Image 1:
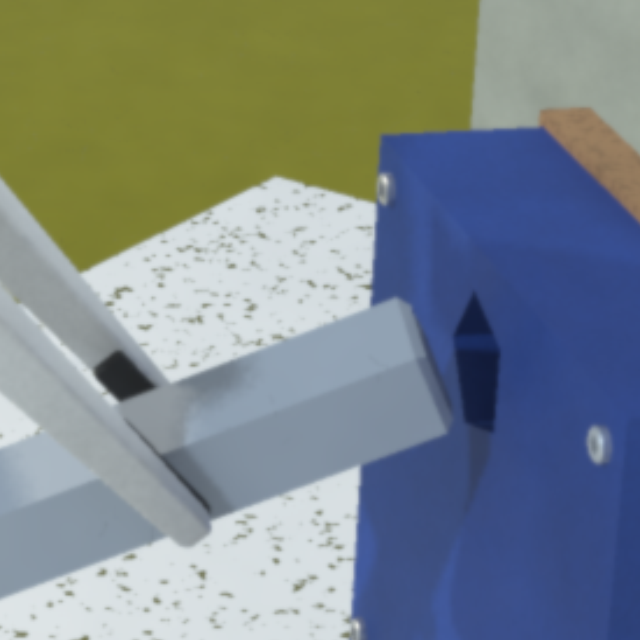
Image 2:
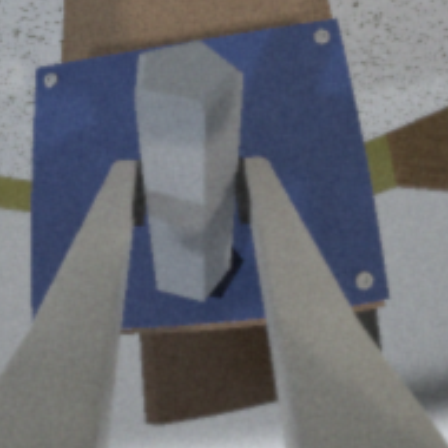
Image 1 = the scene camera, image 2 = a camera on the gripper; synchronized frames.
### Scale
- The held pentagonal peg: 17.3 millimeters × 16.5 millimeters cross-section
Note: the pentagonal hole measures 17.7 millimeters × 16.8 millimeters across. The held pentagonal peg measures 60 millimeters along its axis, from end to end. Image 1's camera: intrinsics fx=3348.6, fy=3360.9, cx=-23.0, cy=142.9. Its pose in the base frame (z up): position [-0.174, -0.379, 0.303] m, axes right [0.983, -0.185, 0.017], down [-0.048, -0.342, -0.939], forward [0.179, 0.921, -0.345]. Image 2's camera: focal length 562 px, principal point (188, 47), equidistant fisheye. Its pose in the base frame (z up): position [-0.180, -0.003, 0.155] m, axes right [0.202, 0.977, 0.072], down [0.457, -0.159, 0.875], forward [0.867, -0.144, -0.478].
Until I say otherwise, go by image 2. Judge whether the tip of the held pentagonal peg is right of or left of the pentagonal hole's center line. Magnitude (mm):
left, 3 mm
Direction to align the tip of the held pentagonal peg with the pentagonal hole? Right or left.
right
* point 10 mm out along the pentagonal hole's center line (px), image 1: (397, 371)
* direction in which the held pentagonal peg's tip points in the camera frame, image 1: [0.92, -0.36, -0.16]
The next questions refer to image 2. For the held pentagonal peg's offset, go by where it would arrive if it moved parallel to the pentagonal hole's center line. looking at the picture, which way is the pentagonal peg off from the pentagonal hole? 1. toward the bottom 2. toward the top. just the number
1
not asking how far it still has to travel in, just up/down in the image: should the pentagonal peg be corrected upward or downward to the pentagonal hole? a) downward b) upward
b
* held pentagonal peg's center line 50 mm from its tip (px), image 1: (49, 508)
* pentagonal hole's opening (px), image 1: (476, 366)
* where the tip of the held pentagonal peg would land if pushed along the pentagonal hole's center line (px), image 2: (195, 273)
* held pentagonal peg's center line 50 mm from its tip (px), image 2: (185, 118)
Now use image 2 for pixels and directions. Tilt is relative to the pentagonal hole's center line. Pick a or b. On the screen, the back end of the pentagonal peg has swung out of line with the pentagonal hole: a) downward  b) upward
b
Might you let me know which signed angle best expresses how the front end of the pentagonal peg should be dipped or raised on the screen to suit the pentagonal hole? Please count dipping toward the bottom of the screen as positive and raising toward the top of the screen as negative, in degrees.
-25°
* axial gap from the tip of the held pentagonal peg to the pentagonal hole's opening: 7 mm
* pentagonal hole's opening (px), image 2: (206, 264)
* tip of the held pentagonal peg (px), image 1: (433, 364)
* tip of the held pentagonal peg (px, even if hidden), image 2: (190, 271)
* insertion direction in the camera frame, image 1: [0.98, -0.05, 0.18]
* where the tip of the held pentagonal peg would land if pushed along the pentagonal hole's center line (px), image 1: (485, 360)
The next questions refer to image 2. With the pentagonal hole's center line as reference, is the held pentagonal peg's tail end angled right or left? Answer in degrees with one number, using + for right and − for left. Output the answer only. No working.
10
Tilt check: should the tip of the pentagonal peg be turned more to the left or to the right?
right
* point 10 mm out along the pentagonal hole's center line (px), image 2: (198, 260)
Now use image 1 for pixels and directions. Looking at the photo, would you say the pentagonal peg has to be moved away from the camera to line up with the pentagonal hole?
Yes
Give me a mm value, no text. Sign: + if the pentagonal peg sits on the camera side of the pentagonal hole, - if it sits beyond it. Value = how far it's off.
3
